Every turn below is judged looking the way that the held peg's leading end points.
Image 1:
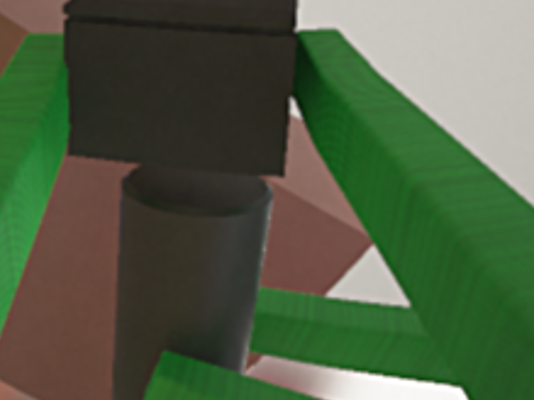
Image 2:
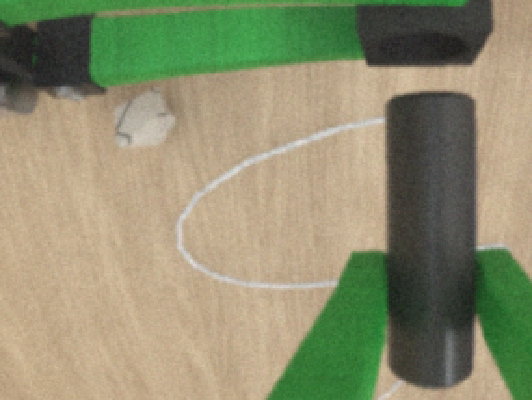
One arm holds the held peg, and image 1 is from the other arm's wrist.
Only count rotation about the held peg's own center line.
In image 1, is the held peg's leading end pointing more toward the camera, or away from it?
Toward
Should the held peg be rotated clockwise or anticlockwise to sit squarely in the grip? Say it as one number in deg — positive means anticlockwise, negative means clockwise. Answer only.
5
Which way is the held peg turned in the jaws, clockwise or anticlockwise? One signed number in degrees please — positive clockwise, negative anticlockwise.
5
